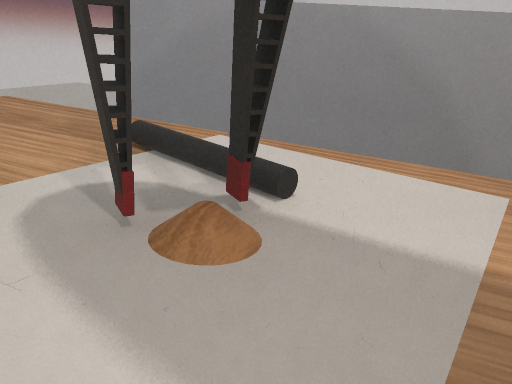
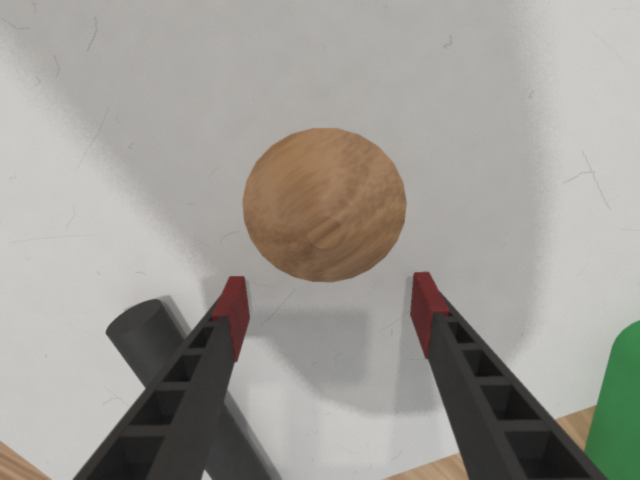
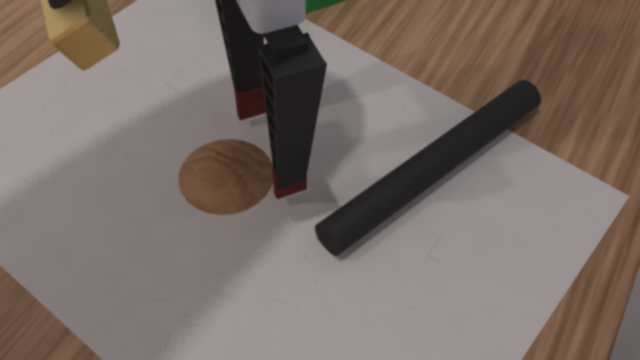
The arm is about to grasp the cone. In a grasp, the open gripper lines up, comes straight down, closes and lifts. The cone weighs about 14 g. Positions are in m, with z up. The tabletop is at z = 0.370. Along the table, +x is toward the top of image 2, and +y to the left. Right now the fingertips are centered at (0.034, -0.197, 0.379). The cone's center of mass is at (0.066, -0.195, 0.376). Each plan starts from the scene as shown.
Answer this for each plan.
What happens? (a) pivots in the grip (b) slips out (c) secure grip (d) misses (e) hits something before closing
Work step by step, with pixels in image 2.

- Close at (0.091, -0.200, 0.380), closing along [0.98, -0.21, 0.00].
Open fingertips: (318, 237) and (363, 42)
Their height above the table: 0.010 m
Way in: a finger hits the cone at (321, 249).
Answer: e

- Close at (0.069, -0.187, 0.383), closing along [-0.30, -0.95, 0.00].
Open fingertips: (209, 188) and (386, 241)
Their height above the table: 0.013 m
Way in: clear.
The fingers overlap it by 0.007 m from their tips.
They meet a corner or a slope.
That's too steep for friction to hold.
Answer: b
